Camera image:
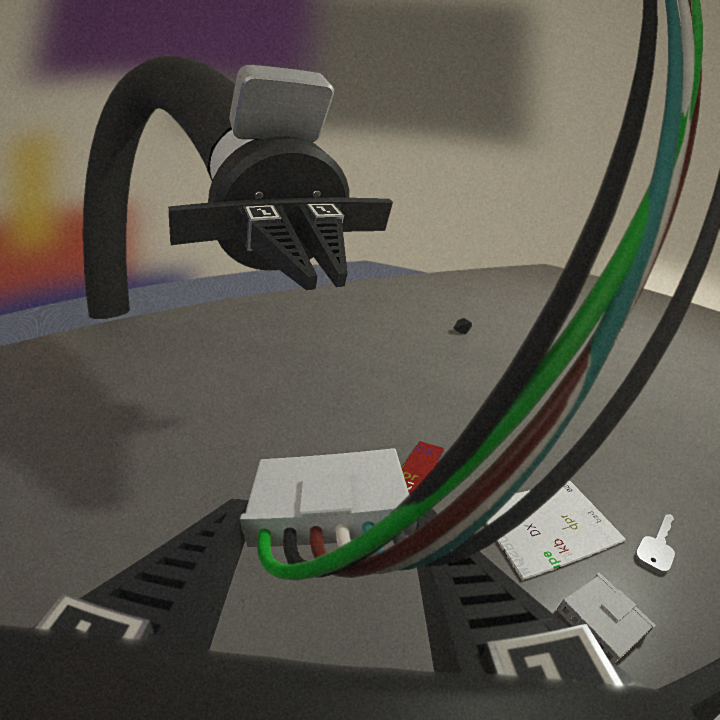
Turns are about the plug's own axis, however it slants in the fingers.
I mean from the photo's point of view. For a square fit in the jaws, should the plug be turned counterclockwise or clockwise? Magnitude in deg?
Clockwise, 7°
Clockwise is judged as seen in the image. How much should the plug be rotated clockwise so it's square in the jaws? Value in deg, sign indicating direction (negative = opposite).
7
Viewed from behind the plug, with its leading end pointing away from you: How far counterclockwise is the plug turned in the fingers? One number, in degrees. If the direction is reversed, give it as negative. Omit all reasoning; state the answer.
7
